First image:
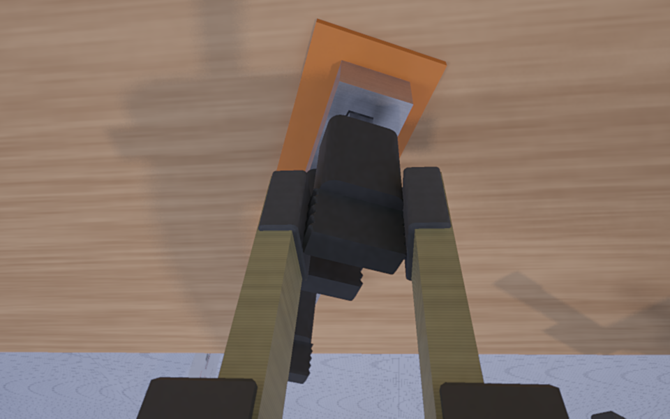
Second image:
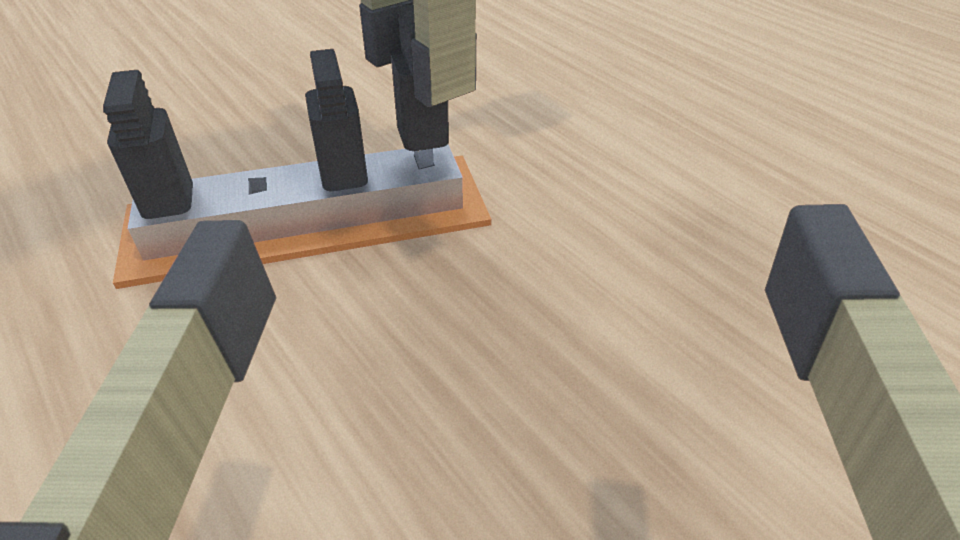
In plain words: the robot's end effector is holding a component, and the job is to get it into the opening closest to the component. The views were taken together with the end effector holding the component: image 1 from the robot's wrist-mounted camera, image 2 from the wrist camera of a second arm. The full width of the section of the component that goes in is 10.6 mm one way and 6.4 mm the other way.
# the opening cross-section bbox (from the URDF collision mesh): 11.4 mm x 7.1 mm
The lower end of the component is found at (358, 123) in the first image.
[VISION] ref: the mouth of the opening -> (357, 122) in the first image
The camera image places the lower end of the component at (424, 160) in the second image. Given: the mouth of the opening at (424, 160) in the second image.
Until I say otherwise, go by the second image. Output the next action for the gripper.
It's lined up and straight, so slide it straight in.

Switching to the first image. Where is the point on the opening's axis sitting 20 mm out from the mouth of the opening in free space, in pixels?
(356, 155)

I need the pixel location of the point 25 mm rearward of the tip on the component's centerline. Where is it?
(357, 166)

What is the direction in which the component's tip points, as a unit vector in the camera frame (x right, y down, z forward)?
[0.05, -0.68, 0.73]

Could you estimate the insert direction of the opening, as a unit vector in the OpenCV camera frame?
[0.06, -0.68, 0.73]

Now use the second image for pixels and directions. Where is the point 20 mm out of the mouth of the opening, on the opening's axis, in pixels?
(421, 119)

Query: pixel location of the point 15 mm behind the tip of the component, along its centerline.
(422, 130)

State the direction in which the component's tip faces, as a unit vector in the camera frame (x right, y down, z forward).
[-0.02, 0.71, 0.70]

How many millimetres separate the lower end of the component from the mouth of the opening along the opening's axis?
0.2 mm

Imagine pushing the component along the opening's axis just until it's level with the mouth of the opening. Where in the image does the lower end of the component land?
(424, 161)

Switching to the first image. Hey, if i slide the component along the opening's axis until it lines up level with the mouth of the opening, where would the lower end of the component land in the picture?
(358, 122)
